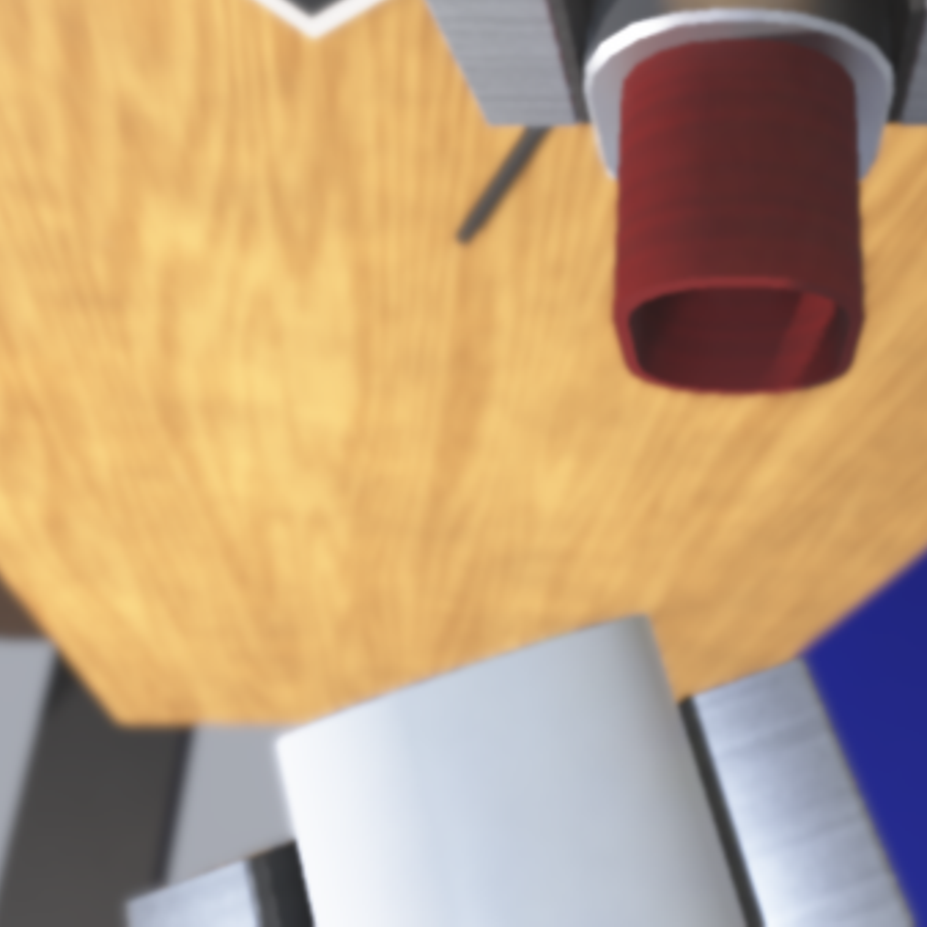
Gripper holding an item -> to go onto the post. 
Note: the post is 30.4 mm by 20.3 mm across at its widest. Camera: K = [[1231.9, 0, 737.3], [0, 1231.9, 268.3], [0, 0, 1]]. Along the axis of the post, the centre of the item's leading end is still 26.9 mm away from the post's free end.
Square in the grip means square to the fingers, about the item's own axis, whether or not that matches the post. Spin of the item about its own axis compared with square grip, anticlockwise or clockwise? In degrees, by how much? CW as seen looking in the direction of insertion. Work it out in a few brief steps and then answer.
Across its leading end, its midline runs from (283, 741) to (630, 623)
Square in the fingers, that would run from (293, 740) to (633, 620)
So it's rolled about 15° clockwise
Answer: Clockwise, 15 deg
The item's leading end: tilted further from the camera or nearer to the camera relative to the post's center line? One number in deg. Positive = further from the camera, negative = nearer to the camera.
-3
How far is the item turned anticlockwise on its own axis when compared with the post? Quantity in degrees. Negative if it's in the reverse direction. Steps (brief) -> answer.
Across its leading end, its midline runs from (283, 741) to (630, 623)
Matched to the post, that would run from (293, 740) to (633, 620)
So it's rolled about 15° clockwise
Answer: -15
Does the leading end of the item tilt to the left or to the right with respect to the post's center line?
Left
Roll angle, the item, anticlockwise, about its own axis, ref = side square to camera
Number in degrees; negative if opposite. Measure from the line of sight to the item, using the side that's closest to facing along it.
-4
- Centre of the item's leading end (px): (465, 679)
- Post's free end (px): (738, 344)
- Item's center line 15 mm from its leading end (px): (520, 887)
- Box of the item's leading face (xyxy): [277, 611, 646, 743]
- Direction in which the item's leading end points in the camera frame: [-0.33, -0.90, 0.28]
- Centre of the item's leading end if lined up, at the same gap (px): (739, 680)
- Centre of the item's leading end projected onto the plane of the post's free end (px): (492, 342)
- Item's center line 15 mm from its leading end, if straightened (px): (448, 902)
